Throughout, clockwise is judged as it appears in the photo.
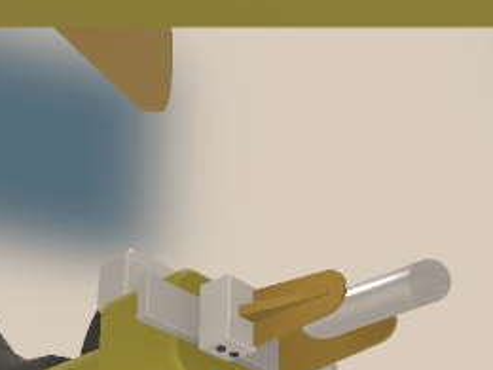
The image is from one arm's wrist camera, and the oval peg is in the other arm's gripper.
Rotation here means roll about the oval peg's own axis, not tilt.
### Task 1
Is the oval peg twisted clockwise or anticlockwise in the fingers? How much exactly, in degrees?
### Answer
29° anticlockwise

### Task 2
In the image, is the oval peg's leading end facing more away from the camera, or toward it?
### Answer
Toward
